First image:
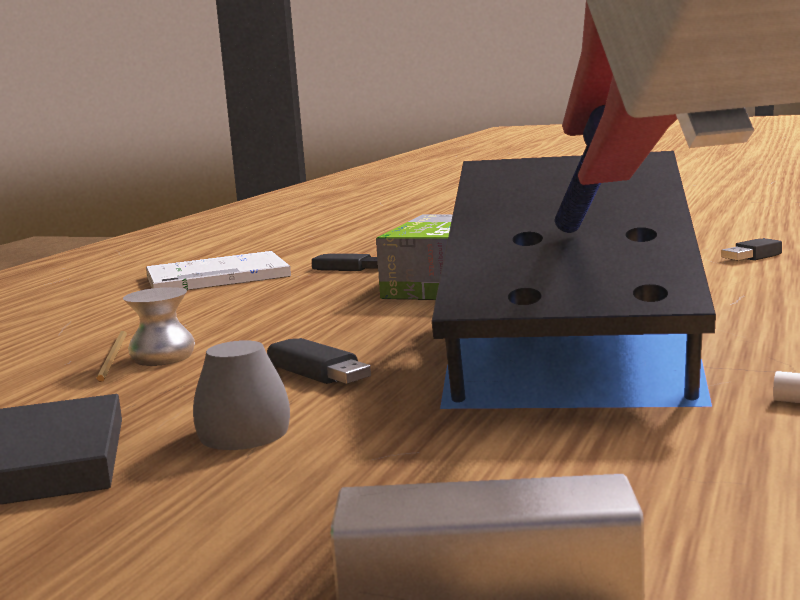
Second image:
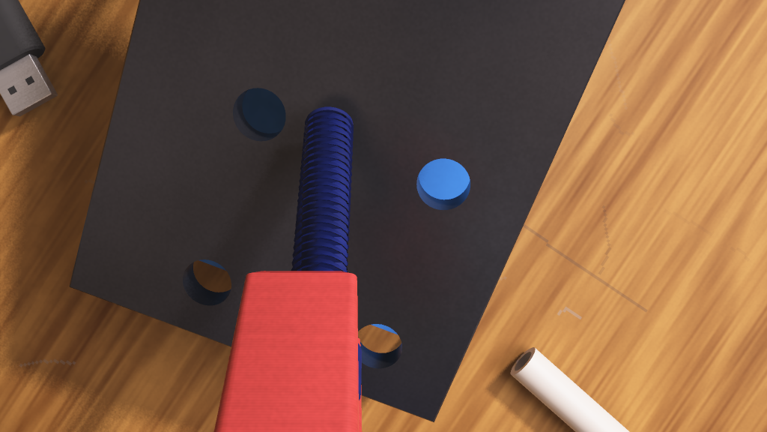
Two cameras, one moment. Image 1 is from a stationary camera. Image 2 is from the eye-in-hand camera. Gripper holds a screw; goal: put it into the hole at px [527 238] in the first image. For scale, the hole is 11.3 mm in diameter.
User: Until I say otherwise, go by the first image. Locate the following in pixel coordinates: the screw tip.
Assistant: (567, 222)

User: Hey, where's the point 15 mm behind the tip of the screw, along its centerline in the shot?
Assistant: (577, 200)

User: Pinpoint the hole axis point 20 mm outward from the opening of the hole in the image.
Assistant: (524, 189)

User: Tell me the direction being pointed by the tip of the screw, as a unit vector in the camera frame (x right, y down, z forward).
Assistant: [-0.10, 0.46, 0.88]

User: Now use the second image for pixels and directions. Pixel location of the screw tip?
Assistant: (329, 122)

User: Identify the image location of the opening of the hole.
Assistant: (259, 114)

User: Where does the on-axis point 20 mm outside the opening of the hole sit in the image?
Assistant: (232, 136)

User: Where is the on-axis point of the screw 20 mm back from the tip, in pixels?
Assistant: (324, 199)

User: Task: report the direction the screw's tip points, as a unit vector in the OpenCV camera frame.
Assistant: [0.00, -0.79, 0.62]

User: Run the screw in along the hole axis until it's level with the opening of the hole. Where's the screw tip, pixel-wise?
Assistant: (332, 119)

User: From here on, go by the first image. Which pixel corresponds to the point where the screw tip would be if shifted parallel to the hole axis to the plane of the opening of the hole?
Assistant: (567, 231)

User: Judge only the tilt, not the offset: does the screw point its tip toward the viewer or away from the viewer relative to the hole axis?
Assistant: Away

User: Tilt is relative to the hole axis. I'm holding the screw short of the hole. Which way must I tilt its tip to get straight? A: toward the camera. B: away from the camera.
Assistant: A

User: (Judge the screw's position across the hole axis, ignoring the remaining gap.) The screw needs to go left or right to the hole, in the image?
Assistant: Left

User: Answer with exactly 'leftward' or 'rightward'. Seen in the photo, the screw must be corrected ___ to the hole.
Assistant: leftward

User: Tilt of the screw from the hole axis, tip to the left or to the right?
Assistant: Left

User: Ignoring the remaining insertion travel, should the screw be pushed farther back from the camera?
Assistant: No.

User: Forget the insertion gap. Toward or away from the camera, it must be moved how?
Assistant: Toward the camera

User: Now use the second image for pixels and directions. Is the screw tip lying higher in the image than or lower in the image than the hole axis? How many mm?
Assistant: 0.6 mm lower

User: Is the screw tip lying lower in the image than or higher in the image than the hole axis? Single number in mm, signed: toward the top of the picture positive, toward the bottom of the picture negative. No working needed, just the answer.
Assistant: -0.6

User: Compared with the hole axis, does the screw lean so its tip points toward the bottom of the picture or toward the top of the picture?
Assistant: Up
